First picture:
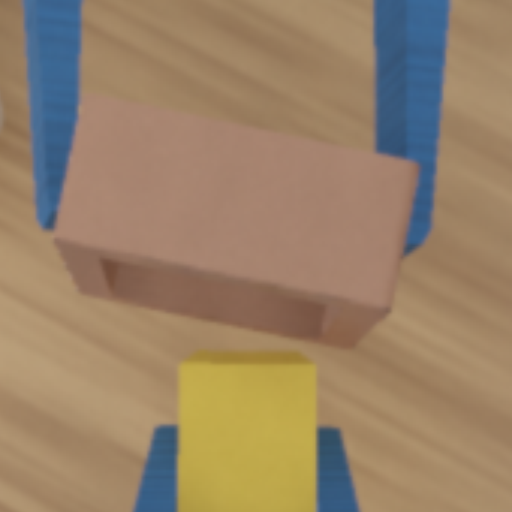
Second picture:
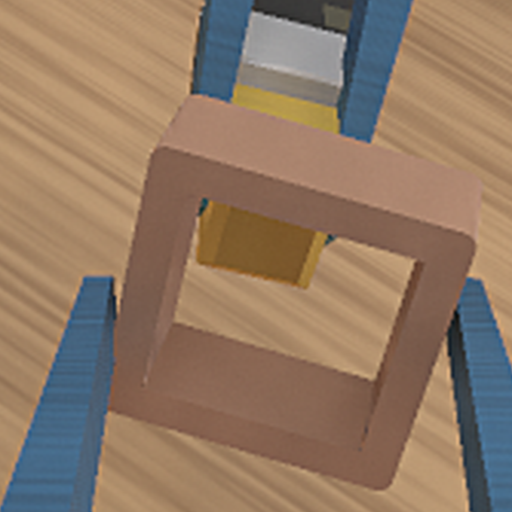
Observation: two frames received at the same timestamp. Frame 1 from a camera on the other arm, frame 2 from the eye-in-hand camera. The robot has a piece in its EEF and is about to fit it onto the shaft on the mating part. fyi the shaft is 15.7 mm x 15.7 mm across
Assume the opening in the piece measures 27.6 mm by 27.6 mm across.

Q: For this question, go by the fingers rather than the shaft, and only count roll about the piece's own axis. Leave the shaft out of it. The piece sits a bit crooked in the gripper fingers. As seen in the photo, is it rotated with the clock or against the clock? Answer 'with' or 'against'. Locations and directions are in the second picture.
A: with
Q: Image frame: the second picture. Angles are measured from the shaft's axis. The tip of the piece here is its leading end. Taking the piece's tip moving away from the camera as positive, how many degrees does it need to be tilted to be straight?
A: -7°
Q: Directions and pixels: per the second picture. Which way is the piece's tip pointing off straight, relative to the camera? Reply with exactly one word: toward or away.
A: away
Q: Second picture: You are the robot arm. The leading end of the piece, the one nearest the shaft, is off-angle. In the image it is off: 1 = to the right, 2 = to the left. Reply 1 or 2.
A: 1
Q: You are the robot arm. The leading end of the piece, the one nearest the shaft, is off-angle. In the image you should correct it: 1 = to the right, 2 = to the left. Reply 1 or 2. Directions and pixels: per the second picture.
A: 2
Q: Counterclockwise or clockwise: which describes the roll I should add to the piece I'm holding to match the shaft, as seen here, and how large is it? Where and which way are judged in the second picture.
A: Clockwise, 3°.
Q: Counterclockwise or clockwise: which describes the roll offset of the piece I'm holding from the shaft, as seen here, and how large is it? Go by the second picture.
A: Counterclockwise, 3°.
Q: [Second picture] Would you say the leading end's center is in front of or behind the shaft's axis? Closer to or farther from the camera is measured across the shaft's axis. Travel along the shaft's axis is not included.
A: in front
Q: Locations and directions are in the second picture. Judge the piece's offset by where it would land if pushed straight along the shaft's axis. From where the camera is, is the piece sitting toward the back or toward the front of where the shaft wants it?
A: front
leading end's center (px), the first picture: (218, 301)
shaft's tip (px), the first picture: (248, 360)
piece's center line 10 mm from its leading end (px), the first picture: (235, 221)
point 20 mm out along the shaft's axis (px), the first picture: (249, 200)
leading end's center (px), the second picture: (298, 263)
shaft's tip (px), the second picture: (267, 239)
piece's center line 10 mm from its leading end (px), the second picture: (285, 301)
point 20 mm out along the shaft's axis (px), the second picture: (265, 334)
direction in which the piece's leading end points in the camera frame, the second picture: [0.17, -0.49, 0.85]
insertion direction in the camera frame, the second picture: [0.01, -0.60, 0.80]
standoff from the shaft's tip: 7 mm
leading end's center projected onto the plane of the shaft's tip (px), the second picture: (298, 233)
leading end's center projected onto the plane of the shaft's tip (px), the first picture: (217, 356)
